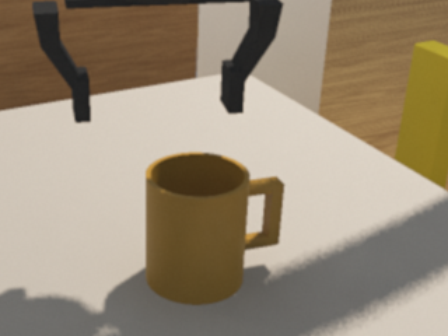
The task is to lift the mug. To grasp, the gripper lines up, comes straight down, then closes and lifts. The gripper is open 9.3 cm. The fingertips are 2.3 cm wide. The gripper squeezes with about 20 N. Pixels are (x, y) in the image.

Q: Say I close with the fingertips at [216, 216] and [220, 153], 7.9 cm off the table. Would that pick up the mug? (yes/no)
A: yes
